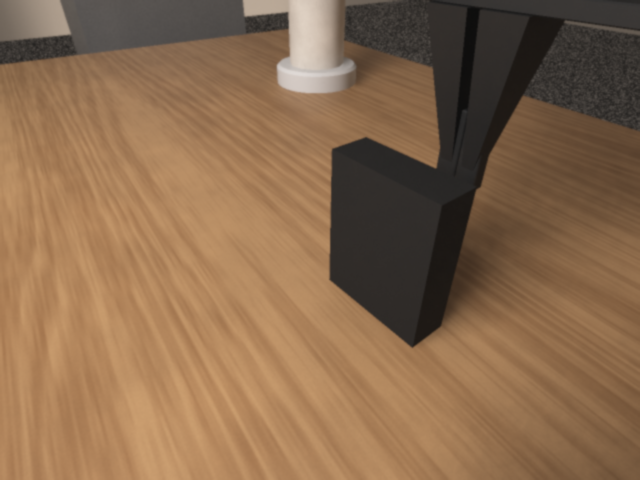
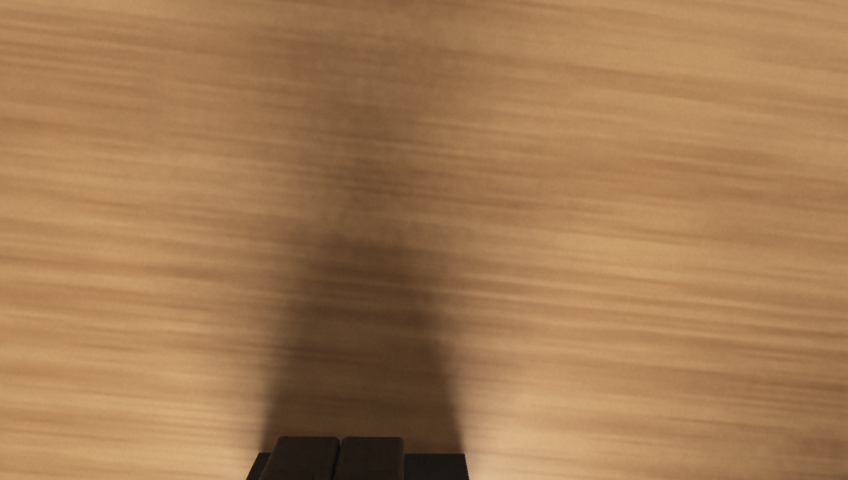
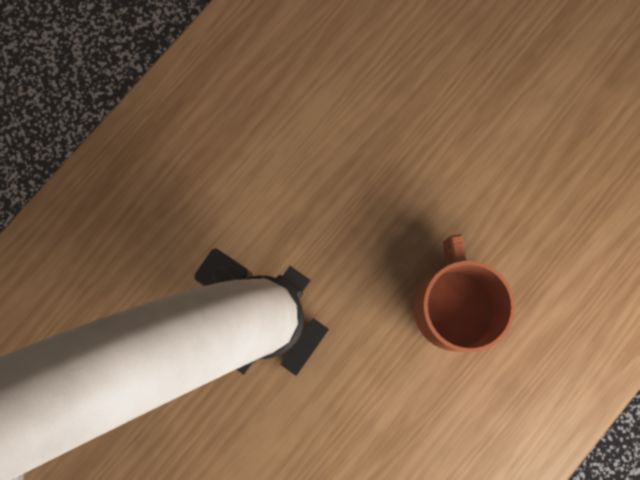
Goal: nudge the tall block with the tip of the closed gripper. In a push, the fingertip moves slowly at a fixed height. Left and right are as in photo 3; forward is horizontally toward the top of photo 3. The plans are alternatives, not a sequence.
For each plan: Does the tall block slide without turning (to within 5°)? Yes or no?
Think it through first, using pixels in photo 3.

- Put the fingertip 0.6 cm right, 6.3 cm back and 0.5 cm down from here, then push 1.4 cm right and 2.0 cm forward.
Center of mass: (305, 346)
Path: (277, 386) to (292, 365)
The line of the push goes through the center of mass.
That leaves almost no lever to turn it.
Answer: Yes

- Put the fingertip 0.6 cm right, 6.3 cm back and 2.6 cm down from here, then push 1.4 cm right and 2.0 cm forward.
Center of mass: (305, 346)
Path: (278, 385) to (292, 364)
The line of the push goes through the center of mass.
That leaves almost no lever to turn it.
Answer: Yes
